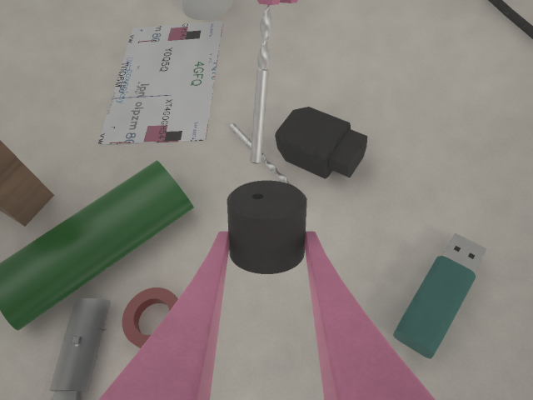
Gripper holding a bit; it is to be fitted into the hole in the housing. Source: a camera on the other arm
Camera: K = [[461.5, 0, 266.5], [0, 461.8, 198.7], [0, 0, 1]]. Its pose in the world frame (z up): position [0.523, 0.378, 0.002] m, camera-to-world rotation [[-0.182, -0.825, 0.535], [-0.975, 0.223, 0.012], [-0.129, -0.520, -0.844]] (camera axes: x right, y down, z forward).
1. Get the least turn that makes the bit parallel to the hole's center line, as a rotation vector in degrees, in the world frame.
[-6, -9, 1]
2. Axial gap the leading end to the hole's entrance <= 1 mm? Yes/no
no
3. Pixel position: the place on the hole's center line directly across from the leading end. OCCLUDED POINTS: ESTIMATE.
(257,161)
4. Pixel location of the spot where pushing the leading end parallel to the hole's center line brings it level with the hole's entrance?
(256,198)
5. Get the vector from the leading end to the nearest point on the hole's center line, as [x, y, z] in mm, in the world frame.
[0.7, -0.5, -0.5]
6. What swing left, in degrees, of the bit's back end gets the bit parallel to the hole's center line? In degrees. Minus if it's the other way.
5
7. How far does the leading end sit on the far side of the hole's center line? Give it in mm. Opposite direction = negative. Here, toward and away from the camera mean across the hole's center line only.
-1
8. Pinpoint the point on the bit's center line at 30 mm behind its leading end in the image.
(264,48)
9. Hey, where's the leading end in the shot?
(255,162)
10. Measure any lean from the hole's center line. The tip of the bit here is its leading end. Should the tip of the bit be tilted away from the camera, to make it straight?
Yes
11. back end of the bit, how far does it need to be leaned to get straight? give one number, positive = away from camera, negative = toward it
-10°
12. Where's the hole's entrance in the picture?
(257,196)
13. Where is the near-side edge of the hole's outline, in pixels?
(257,199)
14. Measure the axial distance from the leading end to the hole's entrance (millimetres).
11 mm
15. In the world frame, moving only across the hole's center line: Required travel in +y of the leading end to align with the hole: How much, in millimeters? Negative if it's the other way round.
-1
